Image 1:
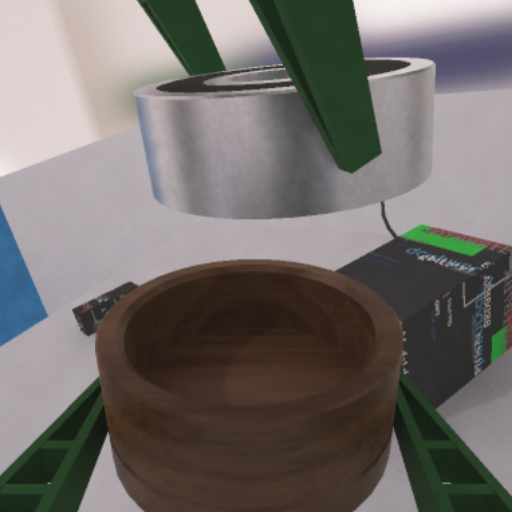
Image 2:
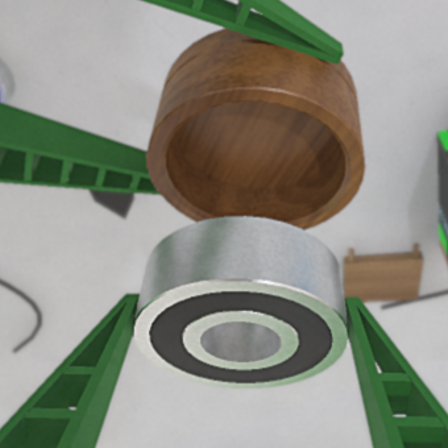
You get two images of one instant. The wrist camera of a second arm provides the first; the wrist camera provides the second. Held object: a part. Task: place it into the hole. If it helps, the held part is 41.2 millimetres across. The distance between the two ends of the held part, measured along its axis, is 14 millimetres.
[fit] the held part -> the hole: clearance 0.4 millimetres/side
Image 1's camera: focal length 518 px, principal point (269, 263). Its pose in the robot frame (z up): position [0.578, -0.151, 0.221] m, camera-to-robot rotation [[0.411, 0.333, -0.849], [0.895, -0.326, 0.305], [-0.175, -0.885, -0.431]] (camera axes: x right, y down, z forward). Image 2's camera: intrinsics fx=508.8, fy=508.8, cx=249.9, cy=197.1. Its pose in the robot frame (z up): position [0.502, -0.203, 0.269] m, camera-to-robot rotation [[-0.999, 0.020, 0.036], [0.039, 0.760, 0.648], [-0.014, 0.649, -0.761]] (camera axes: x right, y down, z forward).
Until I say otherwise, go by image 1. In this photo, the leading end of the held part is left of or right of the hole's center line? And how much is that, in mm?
6.2 mm right

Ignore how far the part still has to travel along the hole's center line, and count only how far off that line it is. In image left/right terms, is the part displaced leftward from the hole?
No

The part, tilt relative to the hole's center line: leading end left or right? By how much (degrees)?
5° right

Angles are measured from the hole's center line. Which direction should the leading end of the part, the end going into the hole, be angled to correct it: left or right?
left

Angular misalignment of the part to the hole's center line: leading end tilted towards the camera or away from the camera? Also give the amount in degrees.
0°

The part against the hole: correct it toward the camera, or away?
toward the camera

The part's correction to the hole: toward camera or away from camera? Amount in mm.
Toward camera, 1.2 mm.

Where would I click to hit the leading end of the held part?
(289, 171)

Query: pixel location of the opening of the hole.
(250, 318)

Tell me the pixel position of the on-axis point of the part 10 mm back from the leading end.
(284, 103)

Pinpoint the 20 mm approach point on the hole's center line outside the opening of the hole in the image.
(248, 206)

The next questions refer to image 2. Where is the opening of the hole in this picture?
(254, 174)

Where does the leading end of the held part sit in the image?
(243, 282)

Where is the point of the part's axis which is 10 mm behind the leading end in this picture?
(241, 324)

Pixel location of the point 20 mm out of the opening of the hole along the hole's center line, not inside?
(250, 246)

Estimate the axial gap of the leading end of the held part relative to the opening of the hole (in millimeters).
25.0

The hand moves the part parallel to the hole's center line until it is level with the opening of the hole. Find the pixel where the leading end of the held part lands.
(249, 192)

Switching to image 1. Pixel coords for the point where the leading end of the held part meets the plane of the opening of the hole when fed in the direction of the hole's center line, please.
(287, 315)
